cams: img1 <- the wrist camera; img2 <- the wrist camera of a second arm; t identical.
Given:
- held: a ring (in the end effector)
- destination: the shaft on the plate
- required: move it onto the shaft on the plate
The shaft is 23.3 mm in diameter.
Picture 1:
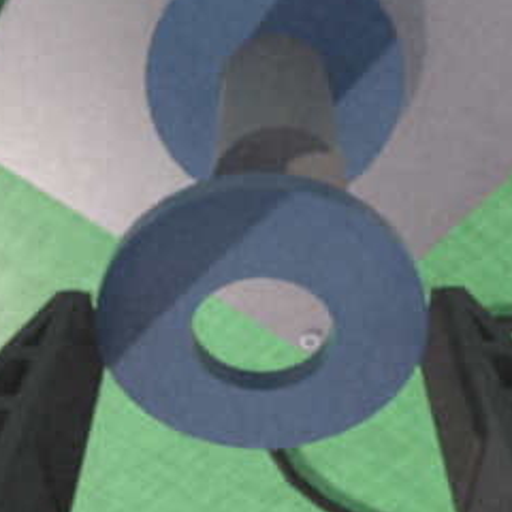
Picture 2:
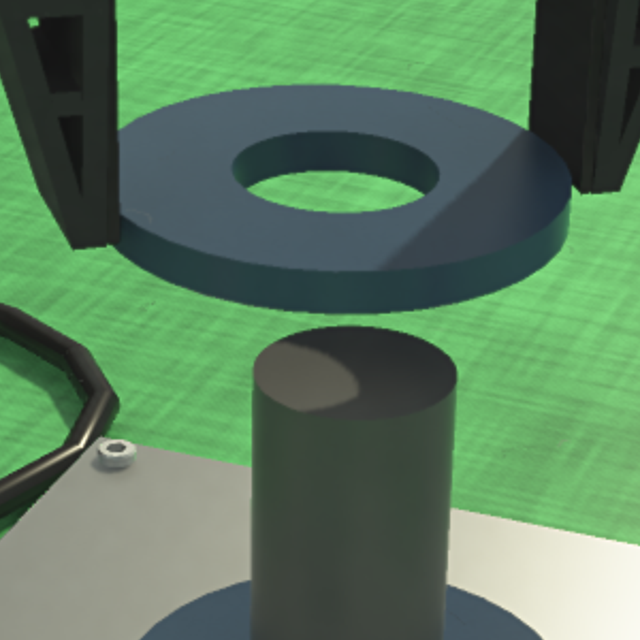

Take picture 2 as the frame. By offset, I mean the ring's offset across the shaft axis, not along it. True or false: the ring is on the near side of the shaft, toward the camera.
False

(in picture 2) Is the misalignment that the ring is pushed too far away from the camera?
Yes

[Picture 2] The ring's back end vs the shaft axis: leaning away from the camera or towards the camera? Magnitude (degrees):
0 degrees

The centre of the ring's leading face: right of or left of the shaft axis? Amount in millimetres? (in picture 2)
left, 2.9 mm

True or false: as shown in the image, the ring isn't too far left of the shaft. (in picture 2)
False

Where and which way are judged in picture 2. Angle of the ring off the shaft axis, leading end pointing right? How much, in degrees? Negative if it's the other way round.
0

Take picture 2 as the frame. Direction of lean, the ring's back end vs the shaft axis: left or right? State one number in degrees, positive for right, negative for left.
0

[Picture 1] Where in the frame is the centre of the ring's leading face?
[262, 318]

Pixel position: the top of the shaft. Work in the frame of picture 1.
[279, 193]

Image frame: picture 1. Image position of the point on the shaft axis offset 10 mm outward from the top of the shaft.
[280, 223]

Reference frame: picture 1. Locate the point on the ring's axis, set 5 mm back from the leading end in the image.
[262, 337]

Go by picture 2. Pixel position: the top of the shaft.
[355, 371]

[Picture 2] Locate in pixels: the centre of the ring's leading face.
[335, 211]

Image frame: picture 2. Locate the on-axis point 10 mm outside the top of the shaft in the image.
[358, 292]

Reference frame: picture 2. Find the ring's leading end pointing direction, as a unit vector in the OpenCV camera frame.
[-0.08, 0.88, 0.46]

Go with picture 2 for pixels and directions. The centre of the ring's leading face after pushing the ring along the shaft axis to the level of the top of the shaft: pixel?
[332, 302]

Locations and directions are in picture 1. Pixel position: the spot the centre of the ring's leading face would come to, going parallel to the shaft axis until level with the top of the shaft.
[261, 279]
